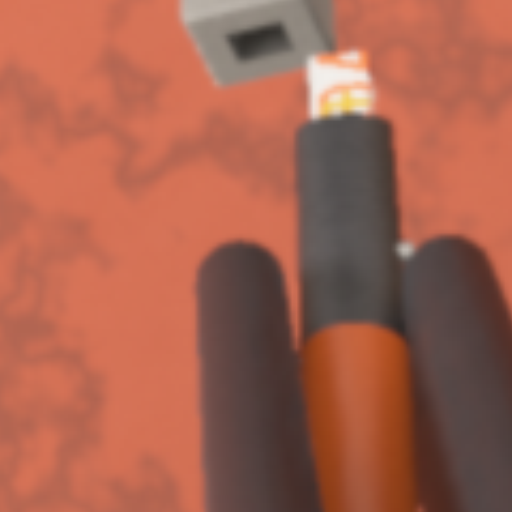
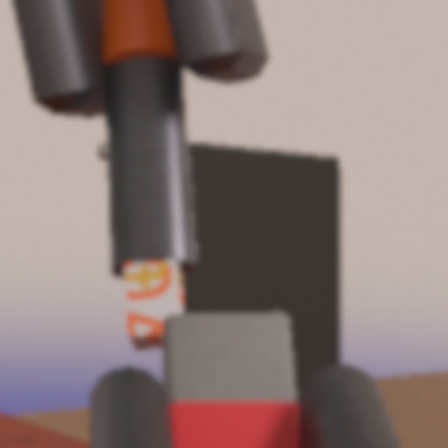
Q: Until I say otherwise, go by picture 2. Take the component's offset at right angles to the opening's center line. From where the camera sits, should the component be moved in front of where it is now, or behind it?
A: in front
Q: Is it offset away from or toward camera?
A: Away
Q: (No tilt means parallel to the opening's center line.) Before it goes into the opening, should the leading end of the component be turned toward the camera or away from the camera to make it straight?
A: toward
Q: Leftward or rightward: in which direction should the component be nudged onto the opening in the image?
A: Rightward
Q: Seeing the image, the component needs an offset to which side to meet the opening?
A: The right
